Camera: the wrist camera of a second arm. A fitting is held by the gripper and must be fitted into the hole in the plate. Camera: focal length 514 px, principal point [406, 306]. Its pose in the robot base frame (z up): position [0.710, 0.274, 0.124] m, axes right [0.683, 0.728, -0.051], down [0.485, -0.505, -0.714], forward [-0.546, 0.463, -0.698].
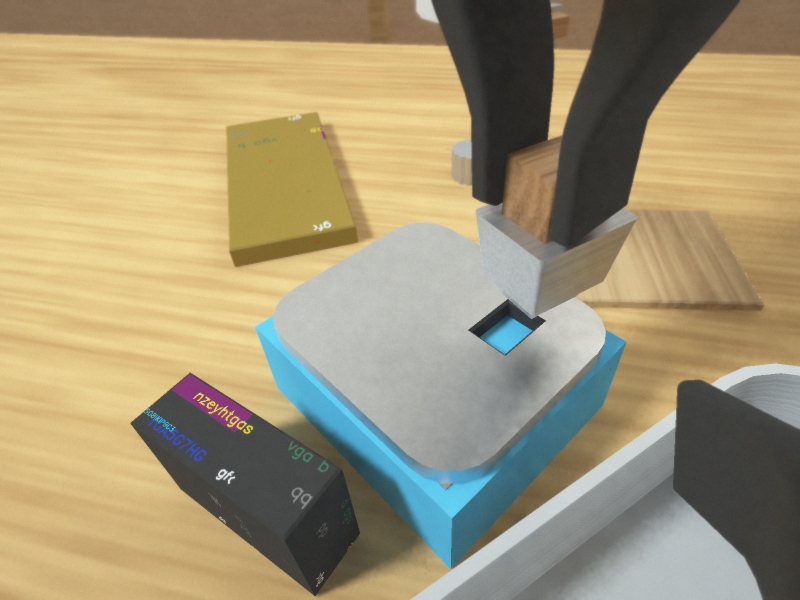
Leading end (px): [539, 295]
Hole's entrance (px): [507, 325]
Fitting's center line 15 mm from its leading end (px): [549, 241]
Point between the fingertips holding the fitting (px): [546, 207]
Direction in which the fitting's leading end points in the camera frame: [0.04, 0.73, 0.68]
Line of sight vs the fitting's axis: 49 deg
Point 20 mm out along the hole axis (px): [515, 261]
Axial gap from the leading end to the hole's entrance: 10.6 mm
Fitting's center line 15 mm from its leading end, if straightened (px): [549, 242]
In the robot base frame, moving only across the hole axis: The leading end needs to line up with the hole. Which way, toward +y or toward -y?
-y
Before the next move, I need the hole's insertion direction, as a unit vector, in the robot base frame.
[0.00, 0.00, -1.00]
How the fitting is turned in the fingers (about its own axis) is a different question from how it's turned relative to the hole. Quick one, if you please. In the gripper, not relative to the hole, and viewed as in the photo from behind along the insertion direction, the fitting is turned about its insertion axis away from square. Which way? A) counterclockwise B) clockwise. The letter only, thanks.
B
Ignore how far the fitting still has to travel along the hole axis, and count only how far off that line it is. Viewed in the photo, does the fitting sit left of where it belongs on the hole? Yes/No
No
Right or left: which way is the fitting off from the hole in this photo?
It's off to the right.
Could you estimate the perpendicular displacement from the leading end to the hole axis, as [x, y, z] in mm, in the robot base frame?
[-5.1, -3.8, 0.0]
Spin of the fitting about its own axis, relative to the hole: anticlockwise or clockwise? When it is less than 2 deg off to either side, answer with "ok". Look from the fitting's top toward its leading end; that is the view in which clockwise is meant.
Clockwise
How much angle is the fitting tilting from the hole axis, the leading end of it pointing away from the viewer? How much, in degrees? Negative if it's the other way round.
-1
